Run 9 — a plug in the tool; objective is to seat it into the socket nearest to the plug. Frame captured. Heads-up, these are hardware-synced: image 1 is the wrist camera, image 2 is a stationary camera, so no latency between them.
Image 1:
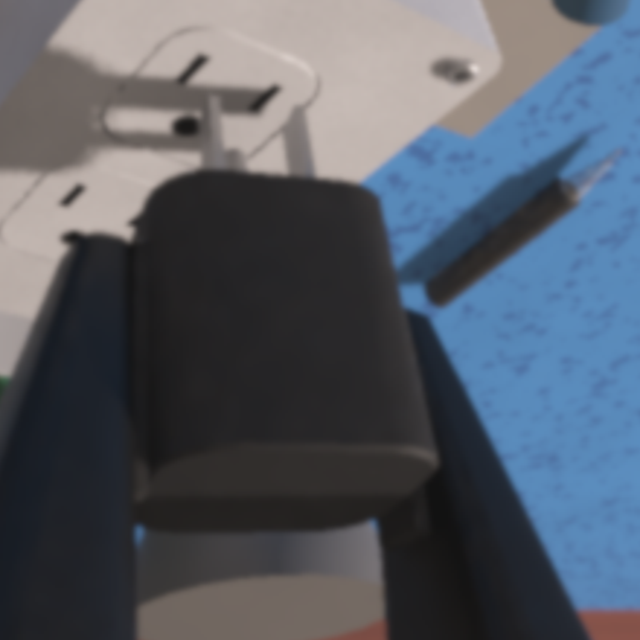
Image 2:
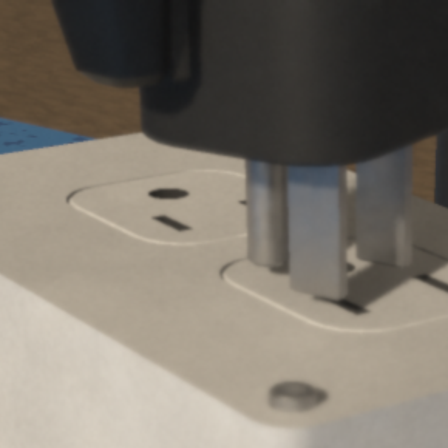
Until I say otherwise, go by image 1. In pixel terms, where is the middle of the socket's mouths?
(209, 104)
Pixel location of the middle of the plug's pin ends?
(241, 132)
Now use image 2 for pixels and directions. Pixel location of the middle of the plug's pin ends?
(312, 270)
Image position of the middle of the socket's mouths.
(363, 281)
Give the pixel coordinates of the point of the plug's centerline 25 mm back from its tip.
(309, 42)
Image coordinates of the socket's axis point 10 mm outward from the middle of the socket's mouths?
(366, 194)
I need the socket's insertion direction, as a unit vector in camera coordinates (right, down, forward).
[-0.02, 0.92, 0.38]
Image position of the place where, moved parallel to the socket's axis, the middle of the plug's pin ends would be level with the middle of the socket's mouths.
(312, 288)
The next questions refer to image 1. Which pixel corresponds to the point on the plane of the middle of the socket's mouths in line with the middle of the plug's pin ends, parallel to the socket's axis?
(240, 121)
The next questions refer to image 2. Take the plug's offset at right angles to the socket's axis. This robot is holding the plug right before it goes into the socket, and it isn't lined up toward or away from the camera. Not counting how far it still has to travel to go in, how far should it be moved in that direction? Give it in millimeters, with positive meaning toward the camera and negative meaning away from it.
-3.0 mm
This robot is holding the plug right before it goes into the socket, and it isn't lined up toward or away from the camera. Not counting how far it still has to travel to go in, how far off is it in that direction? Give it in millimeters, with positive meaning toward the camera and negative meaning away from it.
+3.0 mm
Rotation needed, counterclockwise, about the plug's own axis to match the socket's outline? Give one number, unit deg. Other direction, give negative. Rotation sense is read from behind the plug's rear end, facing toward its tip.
-20
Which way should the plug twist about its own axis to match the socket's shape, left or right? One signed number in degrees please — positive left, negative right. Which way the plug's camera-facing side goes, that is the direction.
20
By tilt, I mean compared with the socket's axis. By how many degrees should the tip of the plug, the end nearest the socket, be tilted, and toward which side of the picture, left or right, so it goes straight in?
2° to the left
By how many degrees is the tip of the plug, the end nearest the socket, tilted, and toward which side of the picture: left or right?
2° to the right
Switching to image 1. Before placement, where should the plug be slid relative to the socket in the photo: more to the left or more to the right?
It should be slid more to the left.
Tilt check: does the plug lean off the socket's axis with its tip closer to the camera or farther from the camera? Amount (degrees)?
Closer, 2 degrees
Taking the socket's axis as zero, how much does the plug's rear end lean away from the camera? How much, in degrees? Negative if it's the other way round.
2
